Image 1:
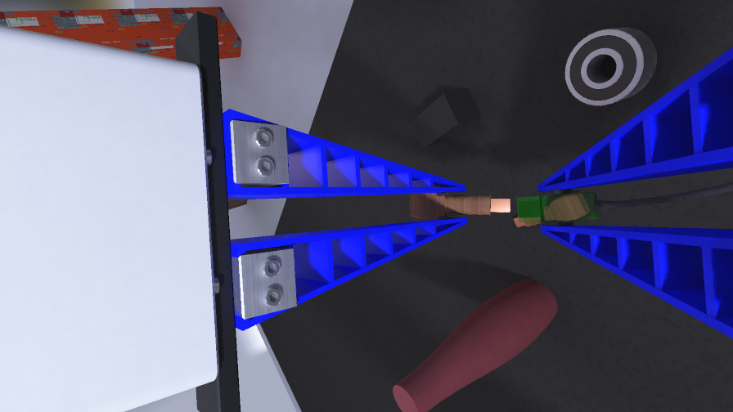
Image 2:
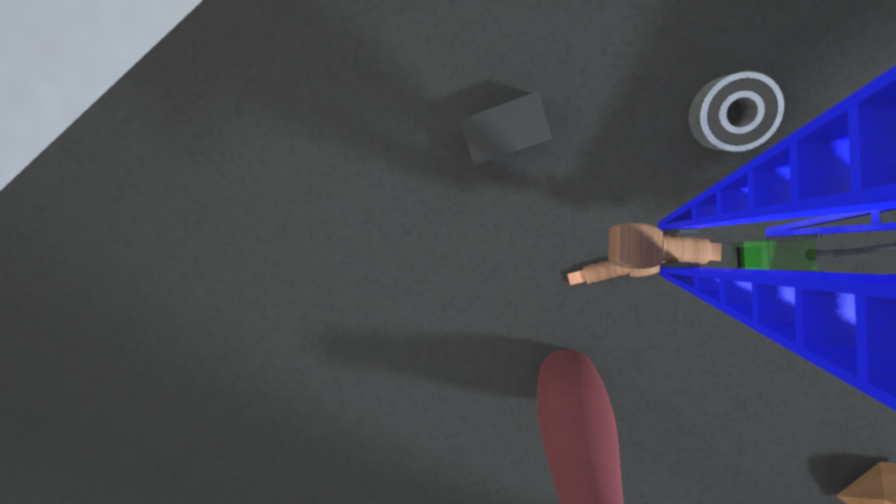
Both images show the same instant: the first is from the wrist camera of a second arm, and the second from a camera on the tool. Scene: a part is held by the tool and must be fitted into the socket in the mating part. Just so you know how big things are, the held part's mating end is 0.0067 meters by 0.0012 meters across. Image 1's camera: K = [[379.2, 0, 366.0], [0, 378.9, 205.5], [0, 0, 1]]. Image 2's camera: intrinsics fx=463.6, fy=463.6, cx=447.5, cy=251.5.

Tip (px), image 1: [510, 205]
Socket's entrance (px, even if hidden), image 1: [519, 209]
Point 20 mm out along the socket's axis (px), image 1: [478, 211]
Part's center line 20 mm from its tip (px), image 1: [467, 204]
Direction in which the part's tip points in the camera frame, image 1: [0.90, 0.01, -0.44]
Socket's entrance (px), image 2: [738, 257]
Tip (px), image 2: [719, 252]
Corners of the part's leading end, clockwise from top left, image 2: [718, 243], [721, 243], [721, 260], [718, 260]
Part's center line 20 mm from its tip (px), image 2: [680, 249]
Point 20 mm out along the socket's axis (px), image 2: [689, 259]
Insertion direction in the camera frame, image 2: [0.99, -0.03, 0.15]
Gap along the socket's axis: 5 mm
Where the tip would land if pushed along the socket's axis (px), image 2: [732, 251]
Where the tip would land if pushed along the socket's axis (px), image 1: [521, 204]
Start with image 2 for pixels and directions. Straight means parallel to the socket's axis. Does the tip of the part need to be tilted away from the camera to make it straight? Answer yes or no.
no
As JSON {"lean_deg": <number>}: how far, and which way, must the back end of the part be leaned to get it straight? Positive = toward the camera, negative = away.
{"lean_deg": -13}
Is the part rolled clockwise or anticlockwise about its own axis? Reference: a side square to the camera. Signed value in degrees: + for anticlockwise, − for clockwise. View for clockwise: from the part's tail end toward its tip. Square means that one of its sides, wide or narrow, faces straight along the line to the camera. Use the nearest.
4
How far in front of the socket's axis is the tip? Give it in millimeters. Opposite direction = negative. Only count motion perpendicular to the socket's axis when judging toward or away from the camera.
-3
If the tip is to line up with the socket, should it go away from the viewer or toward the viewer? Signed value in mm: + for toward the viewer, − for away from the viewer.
3
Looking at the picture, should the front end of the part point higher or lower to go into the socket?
higher
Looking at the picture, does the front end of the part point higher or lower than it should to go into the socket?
lower
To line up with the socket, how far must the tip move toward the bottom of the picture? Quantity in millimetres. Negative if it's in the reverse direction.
2
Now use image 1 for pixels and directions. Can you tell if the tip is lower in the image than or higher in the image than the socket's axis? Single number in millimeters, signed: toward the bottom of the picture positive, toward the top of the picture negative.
-2
